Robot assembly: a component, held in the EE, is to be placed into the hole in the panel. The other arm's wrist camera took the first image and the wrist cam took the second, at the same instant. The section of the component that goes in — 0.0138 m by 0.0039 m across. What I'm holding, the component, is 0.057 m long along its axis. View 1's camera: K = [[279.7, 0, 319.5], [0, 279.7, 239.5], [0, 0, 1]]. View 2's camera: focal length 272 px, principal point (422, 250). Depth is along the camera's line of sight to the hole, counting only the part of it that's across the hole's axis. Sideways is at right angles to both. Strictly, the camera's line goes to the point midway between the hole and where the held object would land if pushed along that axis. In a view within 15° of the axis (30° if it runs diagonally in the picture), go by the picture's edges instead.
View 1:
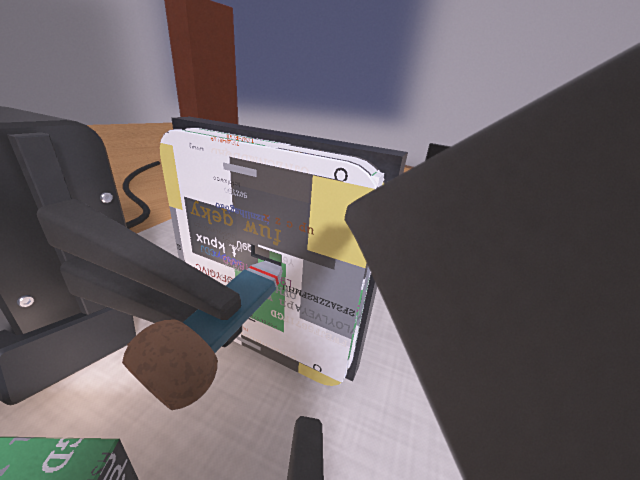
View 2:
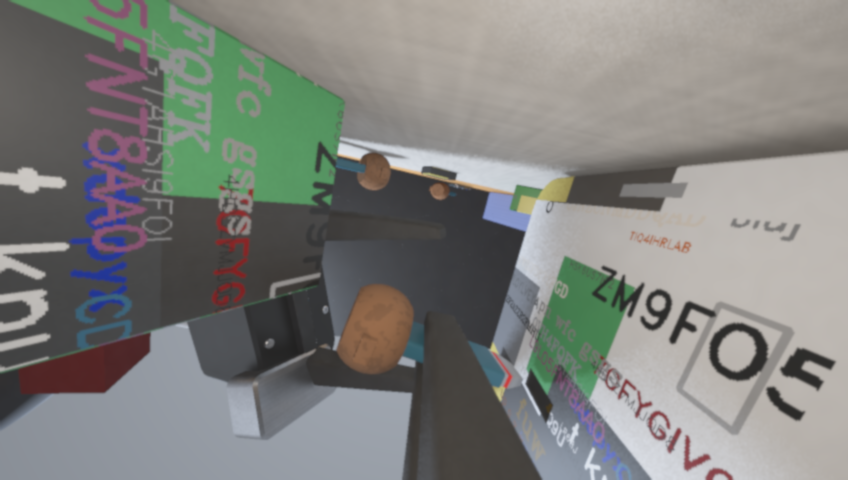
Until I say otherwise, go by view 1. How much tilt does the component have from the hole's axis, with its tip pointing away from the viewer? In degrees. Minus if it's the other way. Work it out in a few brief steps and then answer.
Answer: If it were straight, the component would be seen about 46° from end-on
It's seen about 59° from end-on
Its back end leans 59 - 46 = 13° away from the viewer, so its tip points toward the viewer
Answer: -13
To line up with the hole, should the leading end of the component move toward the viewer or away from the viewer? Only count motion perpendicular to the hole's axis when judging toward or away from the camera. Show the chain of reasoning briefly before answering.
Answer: View 1: tip at (273, 265), hole at (266, 255)
View 2: tip at (515, 374), hole at (537, 393)
Let g be the gap along the axis, d the offset away from view 1's camera, and s the offset downward in view 1
s ≈ 5.6 mm
In view 1 it looks 0.1 mm out along the axis: 0.72 g + 0.7 d - 0.02 s = 0.1
In view 2 it looks 6.7 mm out along the axis: 0.88 g - 0.46 d + 0.11 s = 6.7
Solving: g = 4.6 mm, d = -4.4 mm
Answer: Away
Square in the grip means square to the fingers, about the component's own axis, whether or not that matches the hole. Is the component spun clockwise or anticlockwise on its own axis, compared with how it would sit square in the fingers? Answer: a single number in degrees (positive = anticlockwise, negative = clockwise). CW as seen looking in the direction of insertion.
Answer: 4
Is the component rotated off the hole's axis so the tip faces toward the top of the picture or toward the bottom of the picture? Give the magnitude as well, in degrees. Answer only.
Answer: Up, 3 degrees
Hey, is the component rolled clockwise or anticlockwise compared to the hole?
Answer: Anticlockwise
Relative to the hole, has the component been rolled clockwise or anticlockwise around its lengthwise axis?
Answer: Anticlockwise
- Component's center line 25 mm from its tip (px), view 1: (229, 307)
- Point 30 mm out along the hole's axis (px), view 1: (216, 293)
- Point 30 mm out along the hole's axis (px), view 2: (440, 374)
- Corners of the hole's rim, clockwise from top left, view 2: (530, 369), (551, 405), (546, 420), (526, 383)
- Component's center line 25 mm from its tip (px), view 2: (447, 350)
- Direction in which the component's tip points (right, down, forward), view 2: [0.91, 0.37, 0.19]
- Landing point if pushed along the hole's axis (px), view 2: (529, 376)
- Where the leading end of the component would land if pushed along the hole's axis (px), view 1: (279, 260)
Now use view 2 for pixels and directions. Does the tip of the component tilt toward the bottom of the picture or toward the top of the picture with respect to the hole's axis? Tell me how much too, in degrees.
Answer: Down, 6 degrees
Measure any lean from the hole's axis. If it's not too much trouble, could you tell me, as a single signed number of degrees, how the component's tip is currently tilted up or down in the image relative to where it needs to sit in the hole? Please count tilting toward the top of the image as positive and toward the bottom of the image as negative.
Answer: -6°
